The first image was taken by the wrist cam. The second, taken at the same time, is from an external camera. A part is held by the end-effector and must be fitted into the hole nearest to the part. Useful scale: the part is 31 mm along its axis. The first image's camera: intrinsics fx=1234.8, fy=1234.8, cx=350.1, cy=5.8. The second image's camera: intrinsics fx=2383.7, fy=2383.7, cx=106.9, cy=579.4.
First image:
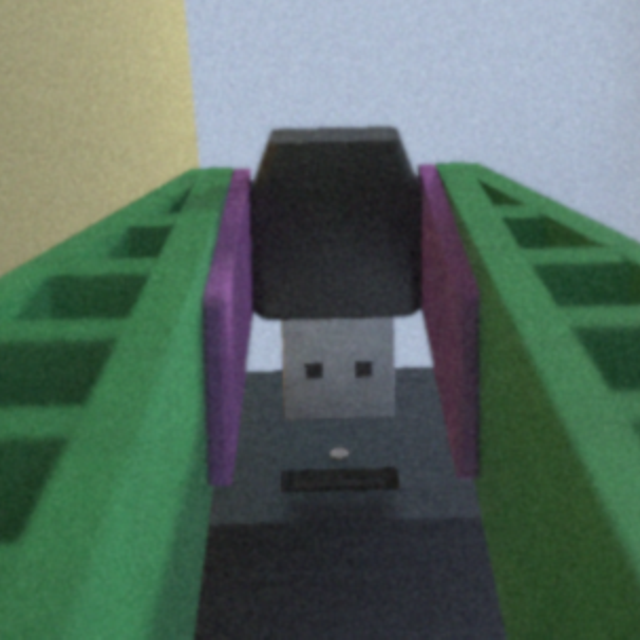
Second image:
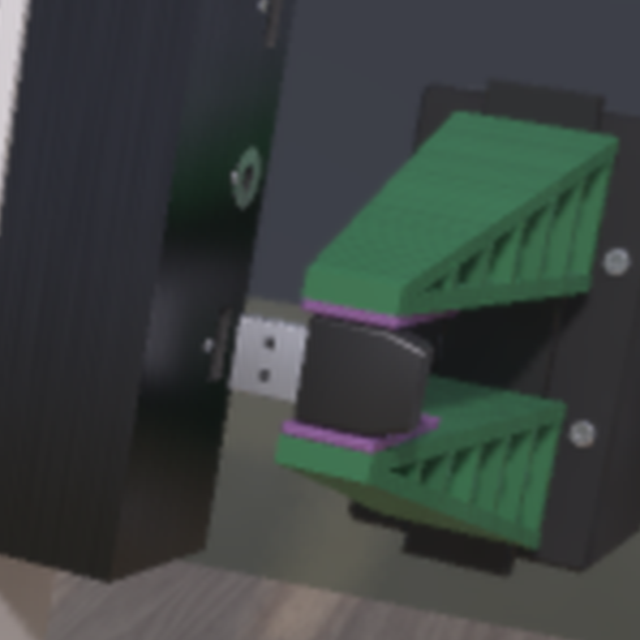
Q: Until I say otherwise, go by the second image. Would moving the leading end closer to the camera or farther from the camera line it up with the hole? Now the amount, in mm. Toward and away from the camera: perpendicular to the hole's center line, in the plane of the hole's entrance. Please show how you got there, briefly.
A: The second image: leading end at (238, 351), hole at (220, 343)
The first image: leading end at (339, 410), hole at (339, 479)
Let g be the gap along the axis, d the offset away from the second image's camera, and s the offset downward in the second image
s ≈ 0.6 mm
In the second image it looks 3.2 mm out along the axis: 0.93 g + 0.37 d = 3.2
In the first image it looks 7.1 mm out along the axis: 0.89 g - 0.45 d + 0.06 s = 7.1
Solving: g = 5.4 mm, d = -5.0 mm
Answer: farther, 5.0 mm

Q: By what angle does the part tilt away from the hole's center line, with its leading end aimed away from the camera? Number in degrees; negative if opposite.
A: -3
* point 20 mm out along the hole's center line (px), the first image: (336, 295)
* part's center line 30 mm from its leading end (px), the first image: (334, 142)
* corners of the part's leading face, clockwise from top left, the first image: (284, 401), (392, 399), (395, 418), (283, 421)
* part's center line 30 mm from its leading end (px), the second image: (415, 388)
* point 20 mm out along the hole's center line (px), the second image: (332, 367)
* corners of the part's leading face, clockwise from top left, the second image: (239, 315), (249, 313), (237, 386), (227, 388)
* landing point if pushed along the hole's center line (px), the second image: (208, 344)
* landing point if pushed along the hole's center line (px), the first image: (339, 457)

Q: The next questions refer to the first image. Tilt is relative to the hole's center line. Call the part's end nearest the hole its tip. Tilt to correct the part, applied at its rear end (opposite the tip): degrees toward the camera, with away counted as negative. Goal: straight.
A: -3°

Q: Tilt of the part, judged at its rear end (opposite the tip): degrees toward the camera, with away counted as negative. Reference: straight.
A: 3°
